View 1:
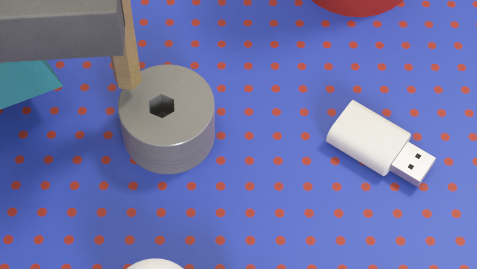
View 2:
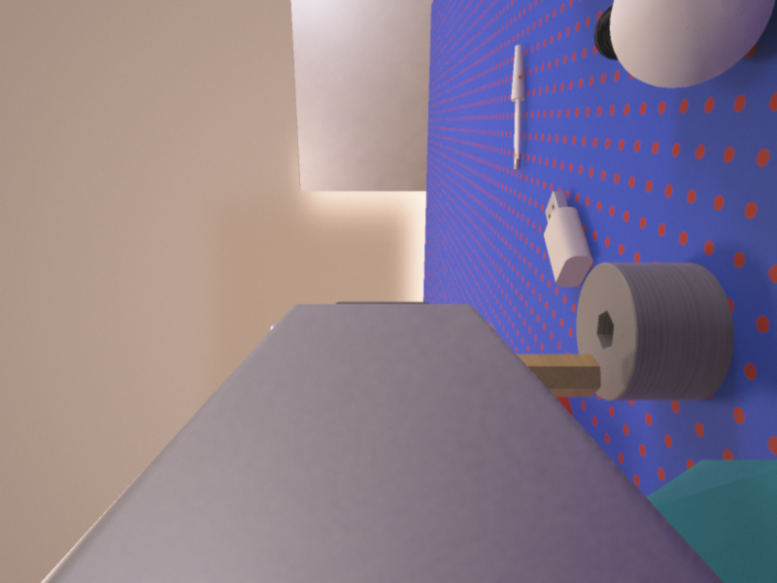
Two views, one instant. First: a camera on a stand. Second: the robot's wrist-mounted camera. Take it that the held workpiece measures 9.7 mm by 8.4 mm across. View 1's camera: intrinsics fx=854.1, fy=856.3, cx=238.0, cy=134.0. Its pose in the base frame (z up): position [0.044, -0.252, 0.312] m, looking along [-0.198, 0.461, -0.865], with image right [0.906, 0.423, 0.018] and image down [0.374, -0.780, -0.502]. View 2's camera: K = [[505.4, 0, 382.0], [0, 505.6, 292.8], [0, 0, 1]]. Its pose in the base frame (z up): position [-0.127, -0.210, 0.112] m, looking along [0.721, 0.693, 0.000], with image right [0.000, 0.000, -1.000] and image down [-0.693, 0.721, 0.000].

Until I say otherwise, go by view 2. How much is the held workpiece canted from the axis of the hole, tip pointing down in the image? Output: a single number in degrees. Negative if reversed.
0
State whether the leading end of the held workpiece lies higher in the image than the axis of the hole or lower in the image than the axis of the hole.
Lower
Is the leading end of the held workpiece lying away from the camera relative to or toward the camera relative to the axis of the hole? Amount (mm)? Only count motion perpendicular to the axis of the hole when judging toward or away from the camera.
Toward, 7.7 mm
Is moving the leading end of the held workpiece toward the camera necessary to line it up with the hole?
No
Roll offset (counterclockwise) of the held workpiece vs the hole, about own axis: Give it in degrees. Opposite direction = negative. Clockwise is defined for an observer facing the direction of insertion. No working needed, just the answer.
17
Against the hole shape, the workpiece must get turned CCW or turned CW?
CW
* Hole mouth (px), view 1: (161, 105)
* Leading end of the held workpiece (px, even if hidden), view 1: (128, 80)
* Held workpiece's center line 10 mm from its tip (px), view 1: (125, 63)
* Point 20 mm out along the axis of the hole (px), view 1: (158, 73)
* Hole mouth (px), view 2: (605, 329)
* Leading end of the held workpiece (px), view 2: (593, 375)
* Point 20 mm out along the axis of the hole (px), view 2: (523, 329)
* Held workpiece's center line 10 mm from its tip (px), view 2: (549, 375)
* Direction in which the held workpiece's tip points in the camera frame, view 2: [1.00, 0.00, 0.00]
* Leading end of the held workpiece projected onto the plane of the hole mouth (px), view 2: (622, 375)
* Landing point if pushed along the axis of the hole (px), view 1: (129, 90)
